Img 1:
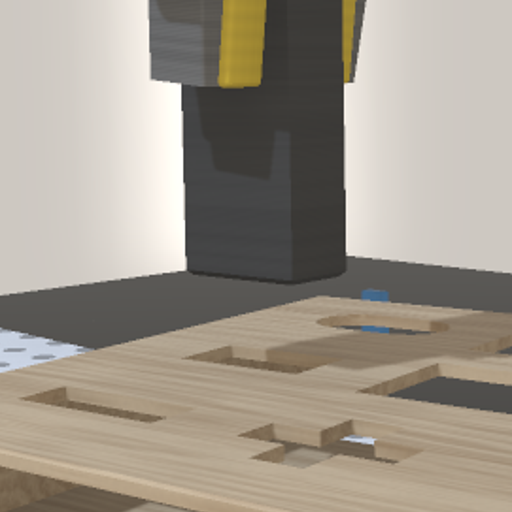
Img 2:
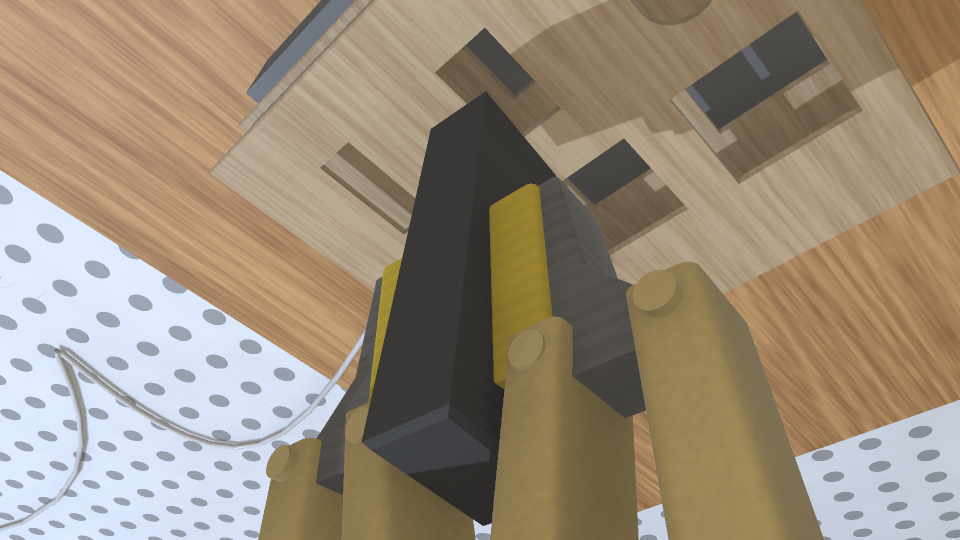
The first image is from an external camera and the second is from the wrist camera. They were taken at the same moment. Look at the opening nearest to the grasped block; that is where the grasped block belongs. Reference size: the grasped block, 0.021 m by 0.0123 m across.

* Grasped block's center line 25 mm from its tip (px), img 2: [487, 239]
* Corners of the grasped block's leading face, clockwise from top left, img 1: [193, 274], [241, 266], [338, 276], [291, 285]
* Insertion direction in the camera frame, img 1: [0.03, 1.00, 0.09]

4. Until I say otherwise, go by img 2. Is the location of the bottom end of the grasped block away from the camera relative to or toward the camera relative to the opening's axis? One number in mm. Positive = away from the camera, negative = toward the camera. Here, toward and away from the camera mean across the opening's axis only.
+4.5

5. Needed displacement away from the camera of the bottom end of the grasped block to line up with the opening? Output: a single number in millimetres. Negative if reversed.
-4.5
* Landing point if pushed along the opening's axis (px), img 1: [266, 364]
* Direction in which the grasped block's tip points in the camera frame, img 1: [0.03, 1.00, 0.09]
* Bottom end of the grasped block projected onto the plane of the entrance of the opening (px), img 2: [498, 112]
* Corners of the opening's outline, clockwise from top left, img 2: [434, 72], [484, 27], [561, 108], [511, 146]
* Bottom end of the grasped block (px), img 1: [265, 275]
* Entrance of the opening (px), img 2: [499, 90]
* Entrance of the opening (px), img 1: [261, 358]
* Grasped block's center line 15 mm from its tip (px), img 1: [263, 175]

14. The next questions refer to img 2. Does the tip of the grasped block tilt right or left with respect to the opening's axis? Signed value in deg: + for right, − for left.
0

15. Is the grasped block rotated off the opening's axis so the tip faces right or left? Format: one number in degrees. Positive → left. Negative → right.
0
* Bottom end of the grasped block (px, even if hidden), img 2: [494, 150]
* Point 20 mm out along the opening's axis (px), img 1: [259, 229]
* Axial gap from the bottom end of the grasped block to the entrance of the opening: 13.5 mm
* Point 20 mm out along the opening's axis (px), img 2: [493, 148]

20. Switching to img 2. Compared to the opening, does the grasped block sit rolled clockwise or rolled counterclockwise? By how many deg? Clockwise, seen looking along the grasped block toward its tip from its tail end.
5 degrees clockwise

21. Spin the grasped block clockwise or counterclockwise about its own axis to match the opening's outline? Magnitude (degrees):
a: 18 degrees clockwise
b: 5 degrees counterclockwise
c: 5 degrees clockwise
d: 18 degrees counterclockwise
b

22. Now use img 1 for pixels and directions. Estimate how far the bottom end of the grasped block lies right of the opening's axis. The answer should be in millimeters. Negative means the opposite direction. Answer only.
+0.8

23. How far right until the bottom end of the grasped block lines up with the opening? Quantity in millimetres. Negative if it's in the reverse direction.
-0.8
